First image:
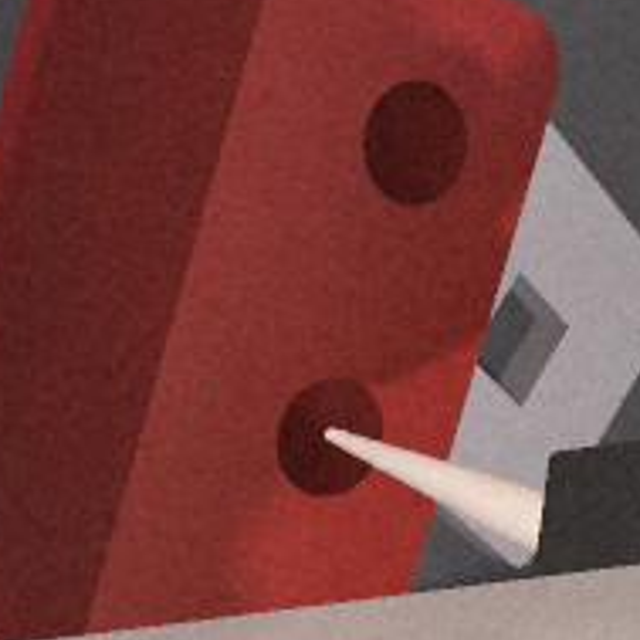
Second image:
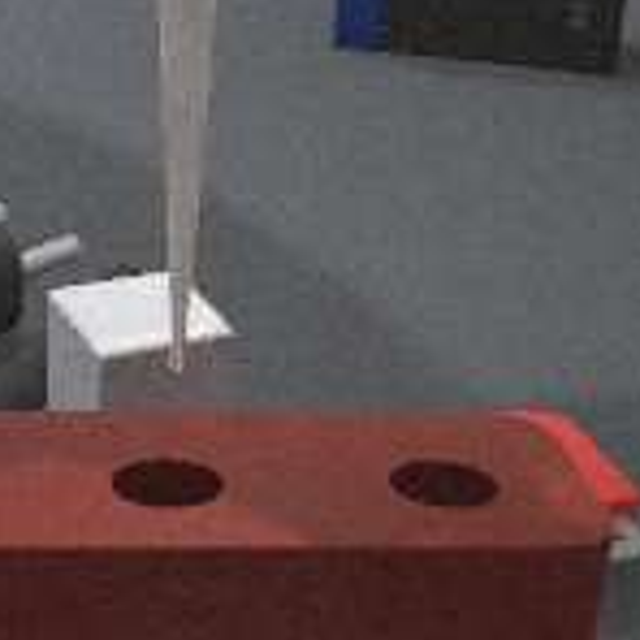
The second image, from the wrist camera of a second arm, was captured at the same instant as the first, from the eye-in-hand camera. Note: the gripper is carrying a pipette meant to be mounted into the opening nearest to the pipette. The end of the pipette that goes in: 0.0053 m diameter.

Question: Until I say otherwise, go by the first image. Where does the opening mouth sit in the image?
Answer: (331, 437)
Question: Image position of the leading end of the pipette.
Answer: (330, 434)
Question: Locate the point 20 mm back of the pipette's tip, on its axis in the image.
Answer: (477, 496)
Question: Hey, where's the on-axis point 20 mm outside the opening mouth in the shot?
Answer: (466, 493)
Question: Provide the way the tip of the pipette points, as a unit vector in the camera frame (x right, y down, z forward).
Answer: [-0.64, -0.25, 0.73]
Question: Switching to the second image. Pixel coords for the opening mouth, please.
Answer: (167, 482)
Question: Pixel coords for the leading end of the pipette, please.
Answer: (177, 369)
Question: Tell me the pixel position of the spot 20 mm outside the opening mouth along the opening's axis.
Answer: (174, 270)
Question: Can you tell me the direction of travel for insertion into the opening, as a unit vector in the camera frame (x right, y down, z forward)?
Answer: [-0.01, 0.90, 0.43]
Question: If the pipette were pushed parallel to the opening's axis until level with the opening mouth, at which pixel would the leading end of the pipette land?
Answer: (174, 456)
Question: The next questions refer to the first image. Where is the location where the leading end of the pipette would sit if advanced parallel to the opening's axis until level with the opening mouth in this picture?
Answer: (276, 411)
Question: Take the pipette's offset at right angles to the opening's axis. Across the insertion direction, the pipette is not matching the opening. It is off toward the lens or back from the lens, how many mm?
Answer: Toward the lens, 6 mm.
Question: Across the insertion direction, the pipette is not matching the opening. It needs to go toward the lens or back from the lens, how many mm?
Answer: Back from the lens, 6 mm.
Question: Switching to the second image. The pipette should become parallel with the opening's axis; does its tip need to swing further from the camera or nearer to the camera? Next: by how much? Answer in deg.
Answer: 0°
